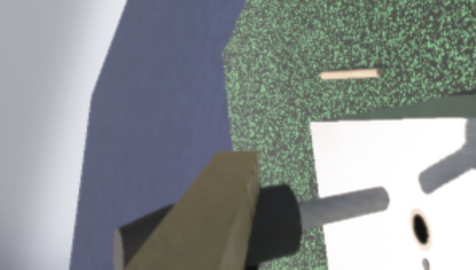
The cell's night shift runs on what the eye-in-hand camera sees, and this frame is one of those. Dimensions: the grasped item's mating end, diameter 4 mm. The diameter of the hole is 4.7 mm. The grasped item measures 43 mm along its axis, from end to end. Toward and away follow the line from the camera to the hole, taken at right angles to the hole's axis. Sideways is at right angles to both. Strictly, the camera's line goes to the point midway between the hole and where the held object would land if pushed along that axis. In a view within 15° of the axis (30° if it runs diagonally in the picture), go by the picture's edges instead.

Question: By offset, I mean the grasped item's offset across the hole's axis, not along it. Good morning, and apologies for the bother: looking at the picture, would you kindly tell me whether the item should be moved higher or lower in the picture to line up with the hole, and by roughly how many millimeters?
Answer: Lower, by 6 mm
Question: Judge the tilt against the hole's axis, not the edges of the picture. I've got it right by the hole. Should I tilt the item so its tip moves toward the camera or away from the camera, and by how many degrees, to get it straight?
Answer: Tip toward the camera, 2°
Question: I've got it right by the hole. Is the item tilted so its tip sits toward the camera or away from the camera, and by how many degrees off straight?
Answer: Tip away from the camera, 2°
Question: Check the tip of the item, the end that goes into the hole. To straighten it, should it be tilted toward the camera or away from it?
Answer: Toward the camera
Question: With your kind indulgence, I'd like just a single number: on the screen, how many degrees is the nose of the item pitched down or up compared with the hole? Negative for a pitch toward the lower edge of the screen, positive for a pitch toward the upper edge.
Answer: -2°
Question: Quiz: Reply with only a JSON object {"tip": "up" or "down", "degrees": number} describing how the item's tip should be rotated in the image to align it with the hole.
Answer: {"tip": "up", "degrees": 2}
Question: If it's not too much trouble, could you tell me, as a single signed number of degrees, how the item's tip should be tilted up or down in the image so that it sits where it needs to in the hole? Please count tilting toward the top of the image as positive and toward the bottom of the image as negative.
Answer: +2°
